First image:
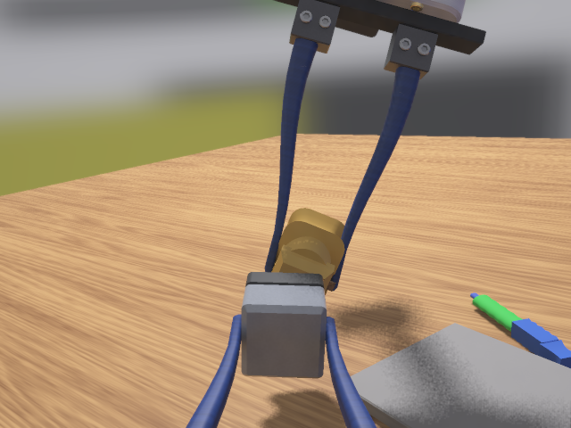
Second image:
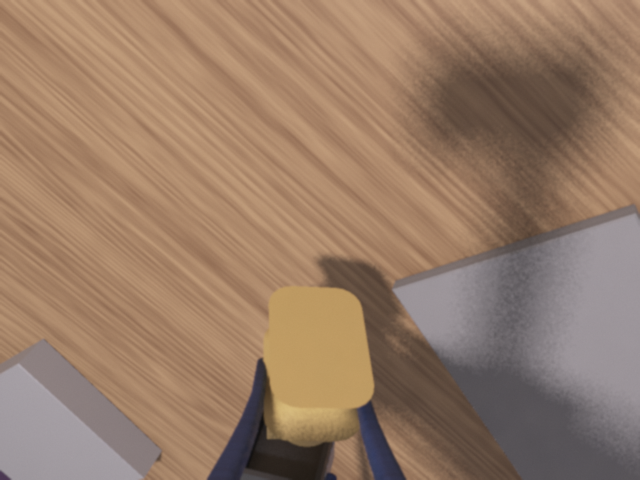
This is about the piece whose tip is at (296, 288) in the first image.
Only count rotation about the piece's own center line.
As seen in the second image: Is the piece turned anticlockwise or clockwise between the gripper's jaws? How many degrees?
5° anticlockwise
